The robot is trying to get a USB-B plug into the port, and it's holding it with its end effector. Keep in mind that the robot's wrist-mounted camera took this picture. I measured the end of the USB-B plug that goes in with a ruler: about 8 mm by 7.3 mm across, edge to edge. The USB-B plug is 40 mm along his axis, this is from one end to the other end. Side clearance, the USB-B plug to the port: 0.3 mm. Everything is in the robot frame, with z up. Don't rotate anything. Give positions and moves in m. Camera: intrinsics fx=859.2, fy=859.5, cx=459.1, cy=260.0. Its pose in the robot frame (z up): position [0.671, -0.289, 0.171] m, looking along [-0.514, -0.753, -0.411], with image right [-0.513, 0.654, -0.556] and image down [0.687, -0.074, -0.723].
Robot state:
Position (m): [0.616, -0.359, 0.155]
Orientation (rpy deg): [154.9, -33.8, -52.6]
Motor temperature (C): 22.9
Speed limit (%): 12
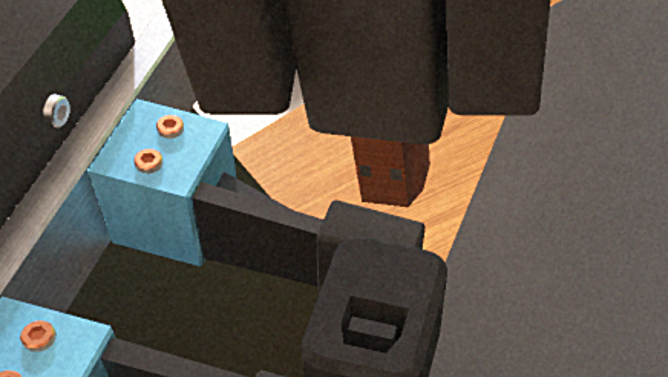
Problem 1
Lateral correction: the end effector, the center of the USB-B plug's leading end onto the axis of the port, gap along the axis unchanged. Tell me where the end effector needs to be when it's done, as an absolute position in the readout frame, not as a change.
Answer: [0.622, -0.358, 0.154]
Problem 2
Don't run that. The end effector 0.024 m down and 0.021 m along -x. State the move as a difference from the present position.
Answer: [-0.021, 0.000, -0.024]
